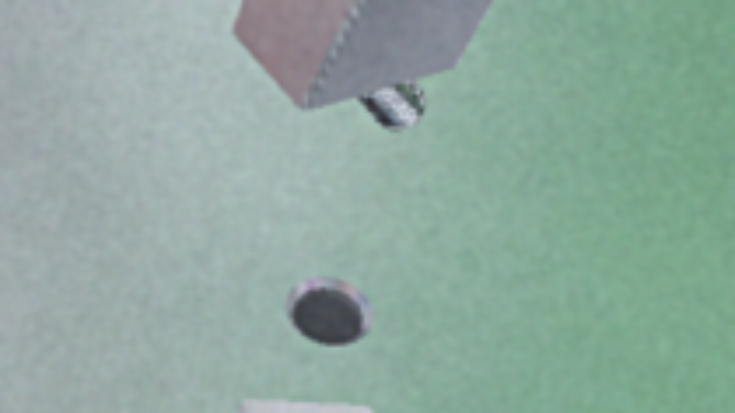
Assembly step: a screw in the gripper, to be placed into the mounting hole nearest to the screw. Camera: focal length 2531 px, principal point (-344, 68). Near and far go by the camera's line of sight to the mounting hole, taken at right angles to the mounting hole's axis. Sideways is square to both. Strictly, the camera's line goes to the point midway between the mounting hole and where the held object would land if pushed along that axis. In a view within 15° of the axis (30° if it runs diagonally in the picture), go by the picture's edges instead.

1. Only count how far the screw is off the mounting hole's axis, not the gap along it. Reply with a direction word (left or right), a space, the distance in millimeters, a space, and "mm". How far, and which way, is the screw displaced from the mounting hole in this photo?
right 1.0 mm
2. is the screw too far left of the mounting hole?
no
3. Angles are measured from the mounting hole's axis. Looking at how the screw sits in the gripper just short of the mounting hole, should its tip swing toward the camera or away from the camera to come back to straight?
Its tip should swing 23° toward the camera.
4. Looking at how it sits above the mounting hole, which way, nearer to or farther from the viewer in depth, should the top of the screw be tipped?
Away from the viewer
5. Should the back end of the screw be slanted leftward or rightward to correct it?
It should be slanted rightward.
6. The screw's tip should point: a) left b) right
a
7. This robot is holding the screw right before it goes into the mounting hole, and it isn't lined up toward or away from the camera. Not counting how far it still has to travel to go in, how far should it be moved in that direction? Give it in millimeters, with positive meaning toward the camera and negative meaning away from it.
+1.3 mm
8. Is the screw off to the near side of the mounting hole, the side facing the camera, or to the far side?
far
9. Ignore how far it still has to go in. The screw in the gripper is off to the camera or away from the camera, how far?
Away from the camera, 1.3 mm.
